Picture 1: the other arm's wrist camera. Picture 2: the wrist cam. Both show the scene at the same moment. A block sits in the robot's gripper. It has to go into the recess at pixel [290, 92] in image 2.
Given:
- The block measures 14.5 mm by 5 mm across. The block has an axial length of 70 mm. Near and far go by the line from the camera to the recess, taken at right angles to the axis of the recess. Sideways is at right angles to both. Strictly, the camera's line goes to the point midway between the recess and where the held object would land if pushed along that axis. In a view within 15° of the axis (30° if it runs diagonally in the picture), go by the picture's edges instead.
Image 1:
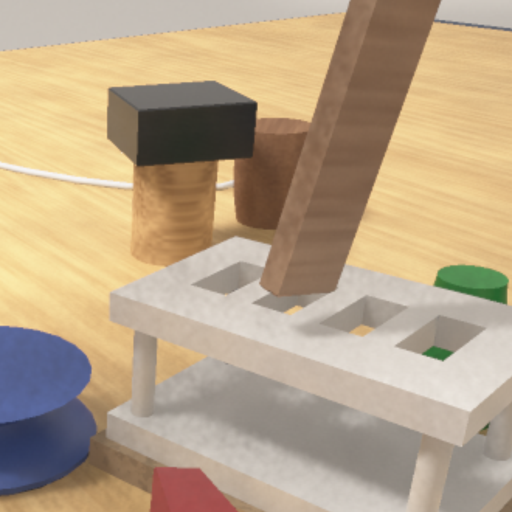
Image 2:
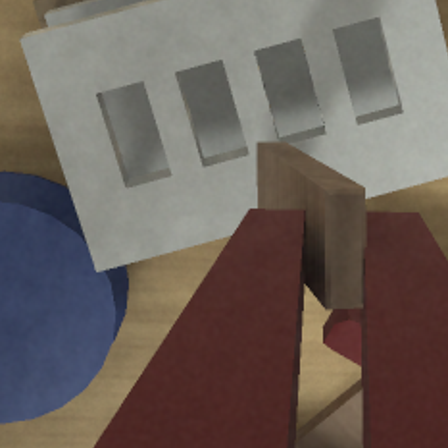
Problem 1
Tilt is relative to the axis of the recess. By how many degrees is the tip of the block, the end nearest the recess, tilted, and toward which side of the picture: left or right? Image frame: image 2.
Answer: 5.6° to the left
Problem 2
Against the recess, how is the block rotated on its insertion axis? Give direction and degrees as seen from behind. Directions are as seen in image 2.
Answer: Clockwise 15.2°
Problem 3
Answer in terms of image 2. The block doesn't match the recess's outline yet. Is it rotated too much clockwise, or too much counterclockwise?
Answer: It's rotated too much clockwise.
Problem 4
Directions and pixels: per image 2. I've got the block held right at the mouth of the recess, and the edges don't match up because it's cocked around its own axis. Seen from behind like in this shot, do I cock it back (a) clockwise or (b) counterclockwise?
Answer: b
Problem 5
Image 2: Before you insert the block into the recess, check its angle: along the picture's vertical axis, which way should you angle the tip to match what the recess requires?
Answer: Up
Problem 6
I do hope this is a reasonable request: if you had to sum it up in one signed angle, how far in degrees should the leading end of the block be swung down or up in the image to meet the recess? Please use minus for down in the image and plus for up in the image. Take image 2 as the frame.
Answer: +9.7°
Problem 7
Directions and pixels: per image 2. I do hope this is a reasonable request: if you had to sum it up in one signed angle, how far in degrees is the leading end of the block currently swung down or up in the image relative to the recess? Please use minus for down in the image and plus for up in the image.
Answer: -9.7°
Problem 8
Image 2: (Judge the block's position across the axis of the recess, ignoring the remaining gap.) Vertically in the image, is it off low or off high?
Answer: Low
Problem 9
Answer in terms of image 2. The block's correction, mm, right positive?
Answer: 4.0 mm
